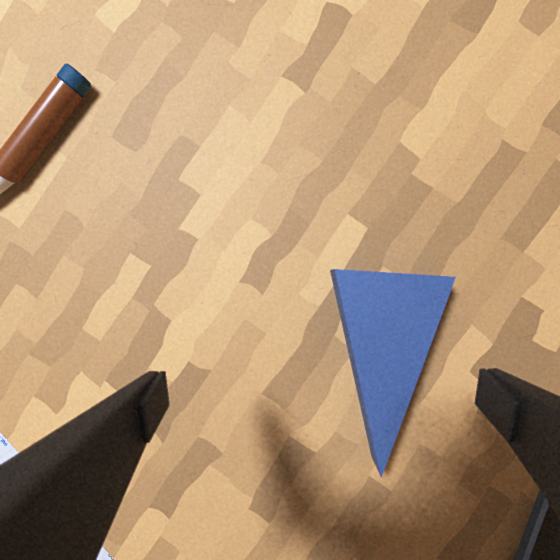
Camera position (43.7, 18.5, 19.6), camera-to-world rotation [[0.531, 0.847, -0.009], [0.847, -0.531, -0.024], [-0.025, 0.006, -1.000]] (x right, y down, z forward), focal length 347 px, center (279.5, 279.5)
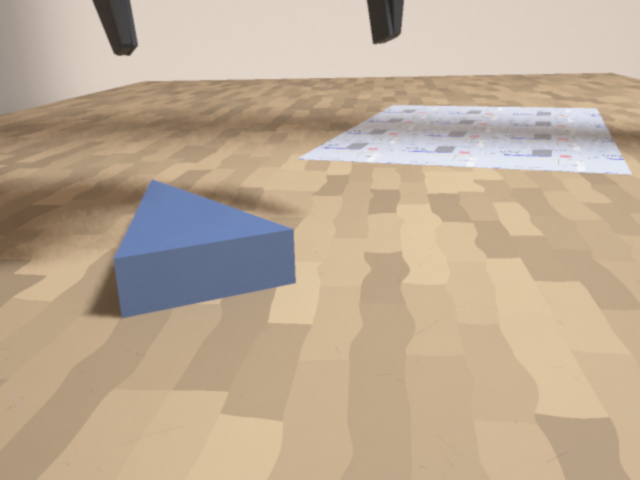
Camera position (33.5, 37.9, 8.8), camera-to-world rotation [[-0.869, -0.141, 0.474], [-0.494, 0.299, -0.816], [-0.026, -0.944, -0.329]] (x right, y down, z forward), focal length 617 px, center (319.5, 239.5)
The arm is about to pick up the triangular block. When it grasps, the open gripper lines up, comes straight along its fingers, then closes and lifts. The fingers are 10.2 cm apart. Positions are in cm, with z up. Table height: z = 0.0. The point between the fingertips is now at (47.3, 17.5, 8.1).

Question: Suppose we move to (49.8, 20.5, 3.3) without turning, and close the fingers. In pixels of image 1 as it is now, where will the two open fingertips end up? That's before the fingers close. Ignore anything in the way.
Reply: (284, 366) and (505, 364)

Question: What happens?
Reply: The fingers miss it, and close on air.

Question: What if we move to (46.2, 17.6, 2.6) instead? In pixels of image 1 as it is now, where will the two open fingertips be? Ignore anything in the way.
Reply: (196, 331) and (404, 329)

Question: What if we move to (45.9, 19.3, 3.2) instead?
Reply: (220, 309) and (438, 307)

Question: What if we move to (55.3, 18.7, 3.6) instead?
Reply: (314, 490) and (539, 490)

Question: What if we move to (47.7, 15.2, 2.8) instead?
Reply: (171, 383) and (380, 382)

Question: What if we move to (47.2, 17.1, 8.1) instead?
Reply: (155, 390) and (463, 388)

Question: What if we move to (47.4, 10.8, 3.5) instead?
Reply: (82, 433) and (298, 432)
